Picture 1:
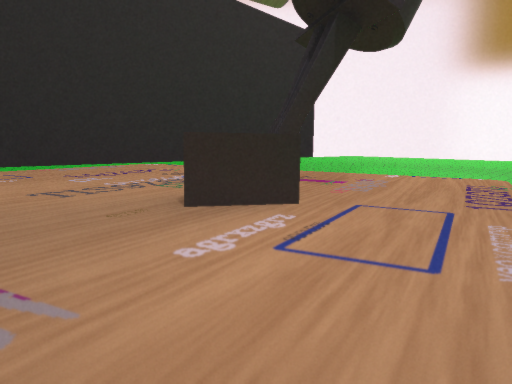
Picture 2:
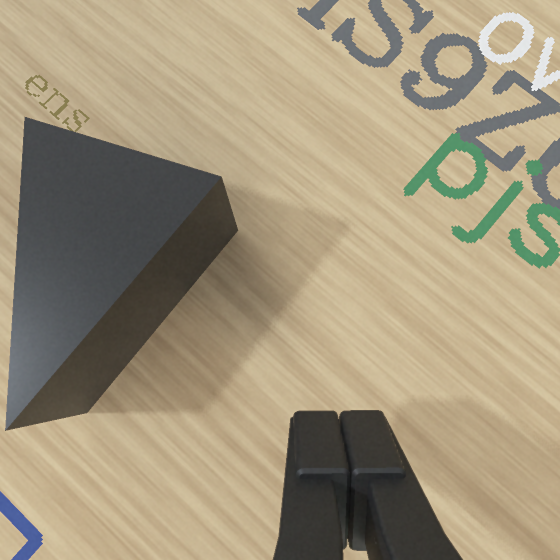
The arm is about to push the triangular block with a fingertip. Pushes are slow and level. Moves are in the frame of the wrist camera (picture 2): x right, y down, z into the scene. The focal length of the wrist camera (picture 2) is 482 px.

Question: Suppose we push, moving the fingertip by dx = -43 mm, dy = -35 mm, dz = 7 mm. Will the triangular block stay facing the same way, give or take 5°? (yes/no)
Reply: yes
